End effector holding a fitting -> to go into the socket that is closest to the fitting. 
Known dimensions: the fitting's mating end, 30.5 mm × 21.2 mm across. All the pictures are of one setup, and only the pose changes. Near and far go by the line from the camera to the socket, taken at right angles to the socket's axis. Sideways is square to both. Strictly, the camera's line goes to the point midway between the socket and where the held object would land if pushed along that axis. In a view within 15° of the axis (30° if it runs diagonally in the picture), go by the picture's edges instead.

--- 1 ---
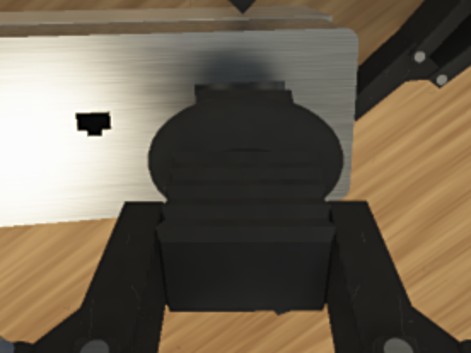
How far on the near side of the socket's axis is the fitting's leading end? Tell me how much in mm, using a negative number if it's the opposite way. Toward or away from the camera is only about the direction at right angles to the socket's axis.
3.3
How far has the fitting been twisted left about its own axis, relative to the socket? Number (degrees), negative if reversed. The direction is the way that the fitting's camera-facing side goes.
1
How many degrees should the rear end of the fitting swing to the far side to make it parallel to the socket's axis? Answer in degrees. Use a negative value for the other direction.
-10
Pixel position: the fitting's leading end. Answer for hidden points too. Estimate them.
(245, 115)
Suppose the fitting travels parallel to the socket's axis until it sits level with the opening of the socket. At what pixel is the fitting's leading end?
(240, 104)
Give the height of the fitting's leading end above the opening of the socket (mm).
12.3

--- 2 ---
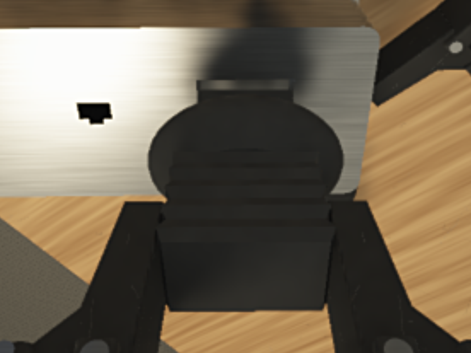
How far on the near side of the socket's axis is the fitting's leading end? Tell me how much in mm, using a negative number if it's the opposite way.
0.3
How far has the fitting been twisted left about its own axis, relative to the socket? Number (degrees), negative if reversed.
0
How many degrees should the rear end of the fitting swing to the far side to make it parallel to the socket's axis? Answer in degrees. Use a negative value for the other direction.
0
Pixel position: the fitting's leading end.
(245, 115)
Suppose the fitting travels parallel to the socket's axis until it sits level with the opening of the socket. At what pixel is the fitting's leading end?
(245, 109)
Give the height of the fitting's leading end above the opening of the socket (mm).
4.1
